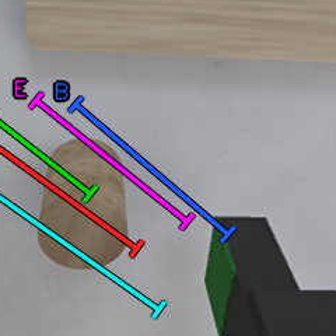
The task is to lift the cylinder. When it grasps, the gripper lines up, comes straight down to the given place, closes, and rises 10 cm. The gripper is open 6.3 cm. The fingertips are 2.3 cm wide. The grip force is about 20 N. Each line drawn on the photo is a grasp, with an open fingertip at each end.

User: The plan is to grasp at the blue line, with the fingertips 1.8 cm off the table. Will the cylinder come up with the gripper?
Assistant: No
